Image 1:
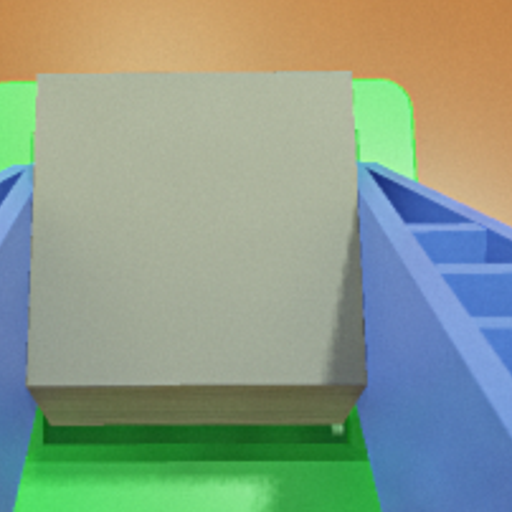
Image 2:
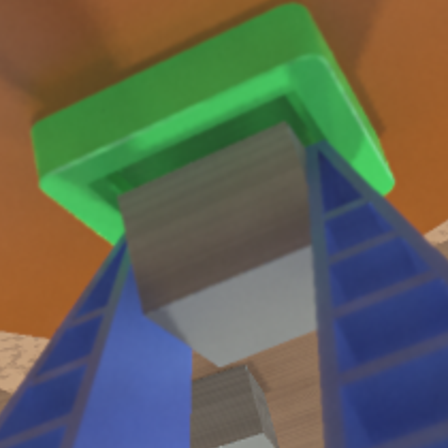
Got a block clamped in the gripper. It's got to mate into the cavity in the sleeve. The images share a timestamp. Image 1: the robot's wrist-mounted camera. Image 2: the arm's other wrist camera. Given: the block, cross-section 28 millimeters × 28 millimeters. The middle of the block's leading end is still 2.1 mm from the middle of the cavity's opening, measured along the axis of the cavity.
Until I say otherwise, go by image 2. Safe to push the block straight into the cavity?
Yes. It's lined up and straight, so guide it straight in.
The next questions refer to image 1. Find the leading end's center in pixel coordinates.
(195, 283)
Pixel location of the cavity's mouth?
(195, 288)
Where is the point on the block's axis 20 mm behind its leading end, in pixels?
(195, 223)
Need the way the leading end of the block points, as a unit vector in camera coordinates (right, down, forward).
[0.01, 0.33, 0.94]
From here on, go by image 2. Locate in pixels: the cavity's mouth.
(231, 187)
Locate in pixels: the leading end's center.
(234, 197)
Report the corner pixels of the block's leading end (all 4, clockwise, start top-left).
(117, 196), (285, 120), (340, 198), (192, 261)
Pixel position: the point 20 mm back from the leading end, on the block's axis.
(266, 308)
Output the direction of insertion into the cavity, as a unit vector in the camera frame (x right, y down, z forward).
[-0.23, -0.82, 0.52]
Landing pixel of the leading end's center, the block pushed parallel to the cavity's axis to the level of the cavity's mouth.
(231, 187)
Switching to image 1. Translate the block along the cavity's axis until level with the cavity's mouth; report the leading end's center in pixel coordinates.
(195, 288)
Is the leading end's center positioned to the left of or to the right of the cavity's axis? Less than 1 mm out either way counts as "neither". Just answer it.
neither
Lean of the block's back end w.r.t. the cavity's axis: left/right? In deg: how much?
0.0°
